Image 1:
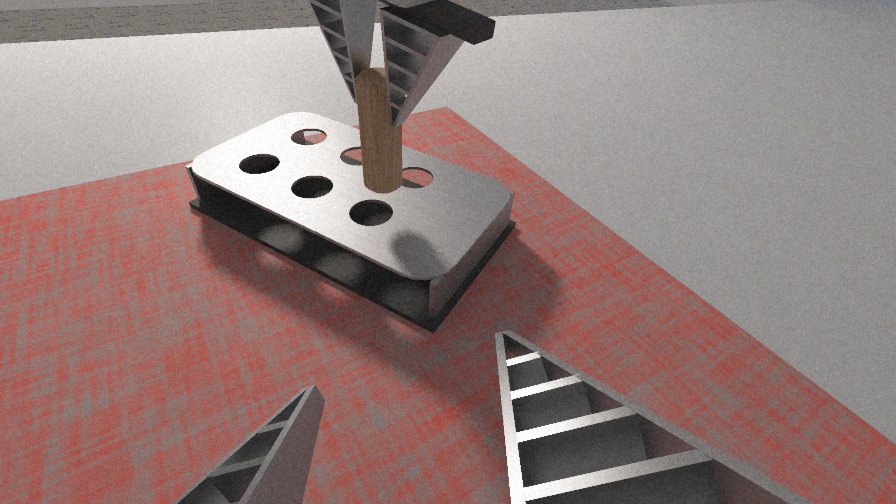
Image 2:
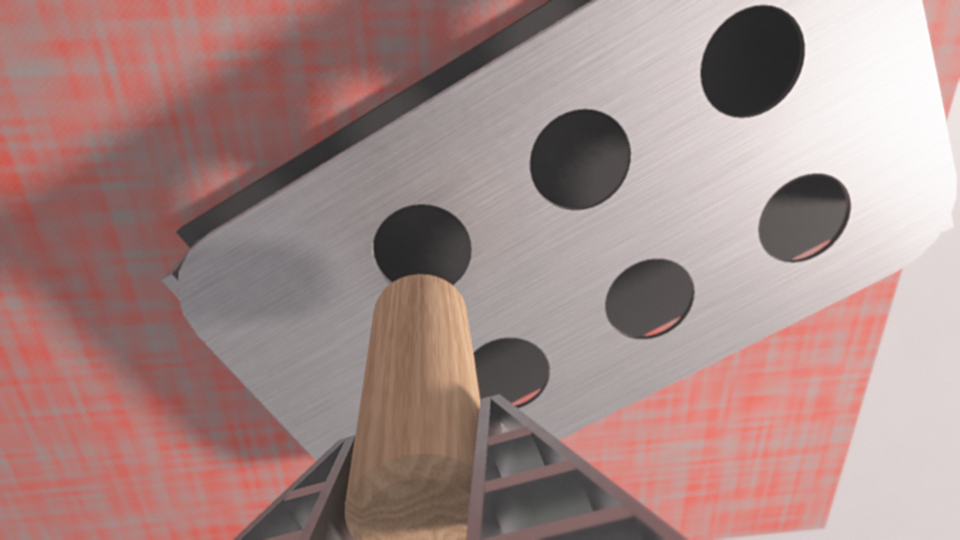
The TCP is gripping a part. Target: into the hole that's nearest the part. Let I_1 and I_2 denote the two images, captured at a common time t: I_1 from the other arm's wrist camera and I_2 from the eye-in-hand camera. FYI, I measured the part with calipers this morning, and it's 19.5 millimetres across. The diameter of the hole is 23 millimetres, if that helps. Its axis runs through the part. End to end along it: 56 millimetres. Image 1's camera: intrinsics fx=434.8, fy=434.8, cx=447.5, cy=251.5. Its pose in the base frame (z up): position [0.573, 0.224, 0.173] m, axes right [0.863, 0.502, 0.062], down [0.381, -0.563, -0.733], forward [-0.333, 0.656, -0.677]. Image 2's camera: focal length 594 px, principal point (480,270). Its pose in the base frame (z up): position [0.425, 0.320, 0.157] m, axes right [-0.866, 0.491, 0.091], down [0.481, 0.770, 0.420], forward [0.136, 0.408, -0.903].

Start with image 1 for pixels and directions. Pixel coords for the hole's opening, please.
(371,212)
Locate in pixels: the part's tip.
(383,184)
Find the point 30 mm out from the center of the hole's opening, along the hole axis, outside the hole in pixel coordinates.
(367,162)
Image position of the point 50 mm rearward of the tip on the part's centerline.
(378,88)
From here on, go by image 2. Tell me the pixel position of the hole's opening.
(422,251)
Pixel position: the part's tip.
(420,312)
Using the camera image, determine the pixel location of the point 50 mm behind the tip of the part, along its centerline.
(420,489)
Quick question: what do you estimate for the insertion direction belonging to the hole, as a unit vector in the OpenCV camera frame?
[-0.09, -0.42, 0.90]
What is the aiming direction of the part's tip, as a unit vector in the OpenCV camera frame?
[-0.09, -0.42, 0.90]
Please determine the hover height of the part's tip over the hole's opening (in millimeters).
15.7 mm
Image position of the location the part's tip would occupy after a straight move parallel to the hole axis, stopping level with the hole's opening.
(420,279)
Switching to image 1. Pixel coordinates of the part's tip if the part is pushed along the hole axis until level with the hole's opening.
(384,209)
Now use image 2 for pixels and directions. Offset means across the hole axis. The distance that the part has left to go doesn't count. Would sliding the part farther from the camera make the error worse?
Yes
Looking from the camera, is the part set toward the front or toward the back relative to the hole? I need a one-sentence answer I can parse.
It is set toward the back.
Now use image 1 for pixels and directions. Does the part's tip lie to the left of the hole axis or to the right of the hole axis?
Right
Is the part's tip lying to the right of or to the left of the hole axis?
Right
